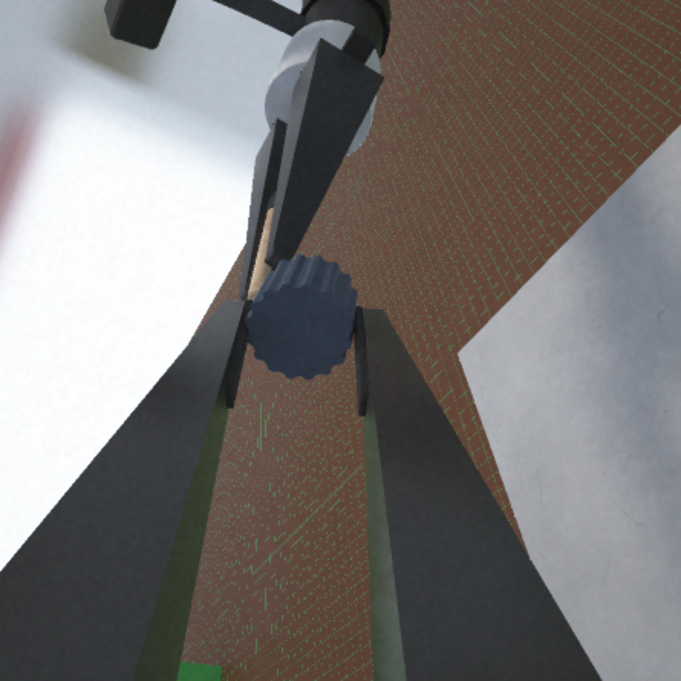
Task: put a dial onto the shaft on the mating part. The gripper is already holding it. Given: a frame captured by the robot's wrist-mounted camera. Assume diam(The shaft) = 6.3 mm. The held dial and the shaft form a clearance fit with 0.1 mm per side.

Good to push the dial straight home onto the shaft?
No. Tilt the dial's tail end 7° right and 6° away from the camera, pivoting on its leading end. Shift the dial 17.4 mm left and 7.4 mm away from the camera. Then slide it straight on.
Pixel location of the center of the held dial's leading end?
(309, 299)
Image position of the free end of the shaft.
(256, 299)
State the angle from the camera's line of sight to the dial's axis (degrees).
26°
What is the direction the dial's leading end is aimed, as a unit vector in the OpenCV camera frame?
[0.13, -0.42, 0.90]
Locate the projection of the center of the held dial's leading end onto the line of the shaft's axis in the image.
(254, 311)
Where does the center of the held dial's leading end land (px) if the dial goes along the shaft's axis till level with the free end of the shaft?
(310, 288)
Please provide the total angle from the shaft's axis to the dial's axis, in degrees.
9°
